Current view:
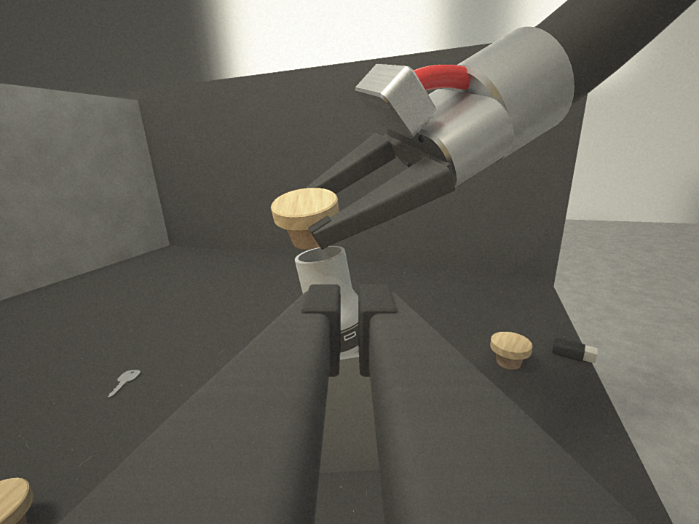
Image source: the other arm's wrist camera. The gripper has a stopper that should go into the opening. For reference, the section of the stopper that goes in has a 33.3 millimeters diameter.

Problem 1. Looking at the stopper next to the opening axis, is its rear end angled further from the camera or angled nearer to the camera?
Nearer
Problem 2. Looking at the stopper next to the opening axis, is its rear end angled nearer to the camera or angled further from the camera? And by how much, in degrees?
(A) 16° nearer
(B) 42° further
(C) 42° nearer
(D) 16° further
A
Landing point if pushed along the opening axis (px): [314, 255]
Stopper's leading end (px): [311, 239]
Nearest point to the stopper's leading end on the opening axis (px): [316, 238]
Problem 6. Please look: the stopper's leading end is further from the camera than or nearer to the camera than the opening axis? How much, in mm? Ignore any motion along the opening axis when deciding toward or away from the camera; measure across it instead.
Hard to tell from this view: probably between 11.0 mm nearer and 1.0 mm further. I'd look again from closer, or from another side.
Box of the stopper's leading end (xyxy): [292, 230, 329, 249]
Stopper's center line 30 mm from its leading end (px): [304, 202]
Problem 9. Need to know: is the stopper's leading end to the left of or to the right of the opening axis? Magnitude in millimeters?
Left, 4.1 mm
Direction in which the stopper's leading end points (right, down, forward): [0.09, 0.82, 0.56]
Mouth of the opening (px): [319, 253]
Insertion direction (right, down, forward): [0.17, 0.93, 0.32]
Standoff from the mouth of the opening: 12.8 mm
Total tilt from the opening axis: 16°
